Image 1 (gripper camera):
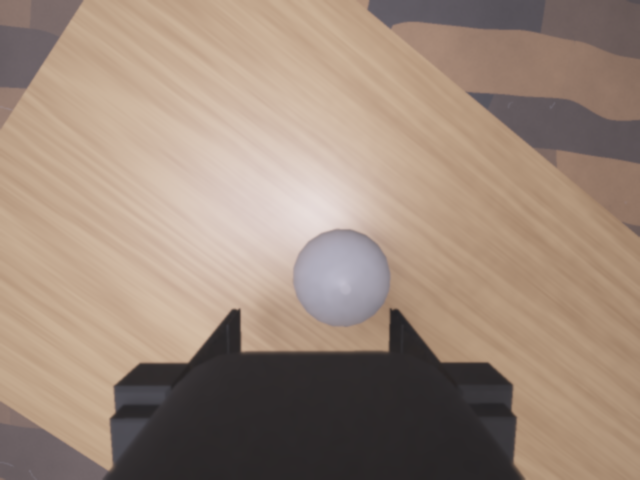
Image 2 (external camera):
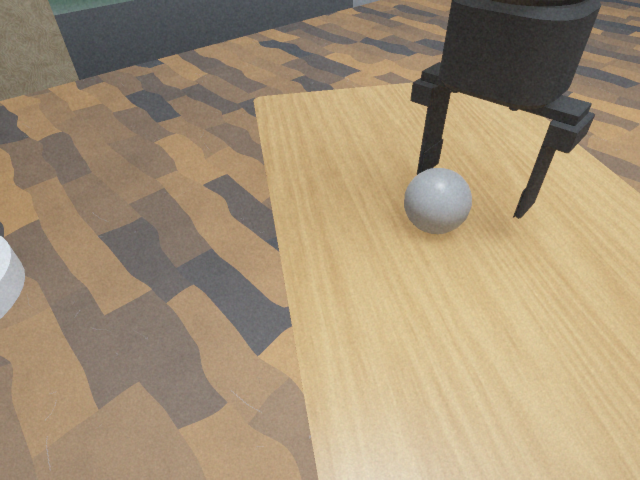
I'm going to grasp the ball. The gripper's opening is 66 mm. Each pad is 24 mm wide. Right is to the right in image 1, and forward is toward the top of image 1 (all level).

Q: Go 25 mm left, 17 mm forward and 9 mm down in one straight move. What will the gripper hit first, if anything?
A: The ball
